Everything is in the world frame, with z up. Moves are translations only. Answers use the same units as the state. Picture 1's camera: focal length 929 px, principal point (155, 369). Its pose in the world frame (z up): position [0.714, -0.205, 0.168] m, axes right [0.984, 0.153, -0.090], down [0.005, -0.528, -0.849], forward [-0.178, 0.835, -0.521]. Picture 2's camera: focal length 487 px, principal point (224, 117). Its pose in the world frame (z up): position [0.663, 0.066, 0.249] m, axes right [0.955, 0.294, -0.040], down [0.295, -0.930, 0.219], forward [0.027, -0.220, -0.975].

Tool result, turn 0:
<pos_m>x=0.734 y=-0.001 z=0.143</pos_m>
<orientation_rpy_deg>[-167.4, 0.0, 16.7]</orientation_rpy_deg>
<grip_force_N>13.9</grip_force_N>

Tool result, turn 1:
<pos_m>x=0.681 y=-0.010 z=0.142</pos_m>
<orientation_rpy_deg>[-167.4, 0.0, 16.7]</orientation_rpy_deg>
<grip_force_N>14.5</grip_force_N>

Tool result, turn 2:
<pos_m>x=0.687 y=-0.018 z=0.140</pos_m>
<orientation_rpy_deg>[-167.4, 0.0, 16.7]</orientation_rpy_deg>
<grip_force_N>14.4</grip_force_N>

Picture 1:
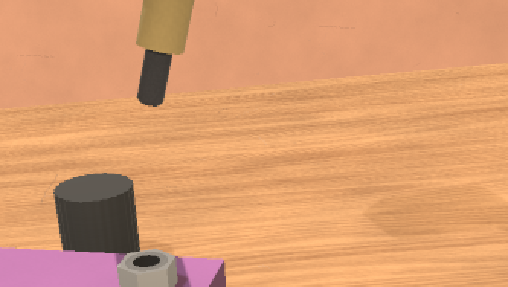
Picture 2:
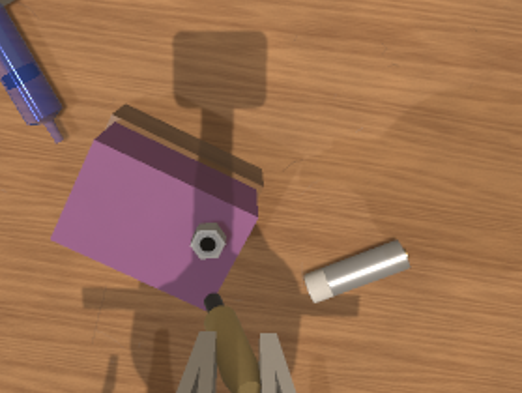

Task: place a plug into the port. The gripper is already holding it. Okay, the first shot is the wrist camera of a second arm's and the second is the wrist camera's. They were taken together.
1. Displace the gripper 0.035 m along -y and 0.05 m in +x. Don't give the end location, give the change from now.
x=0.050 y=-0.035 z=0.000
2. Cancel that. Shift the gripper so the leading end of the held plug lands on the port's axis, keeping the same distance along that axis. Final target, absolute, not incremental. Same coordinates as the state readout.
x=0.683 y=-0.019 z=0.140
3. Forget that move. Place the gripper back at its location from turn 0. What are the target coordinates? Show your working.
Now at x=0.687 y=-0.018 z=0.140
Move by x=0.047 y=0.017 z=0.003
x: 0.687 + 0.047 = 0.734
y: -0.018 + 0.017 = -0.001
z: 0.140 + 0.003 = 0.143
Final answer: x=0.734 y=-0.001 z=0.143
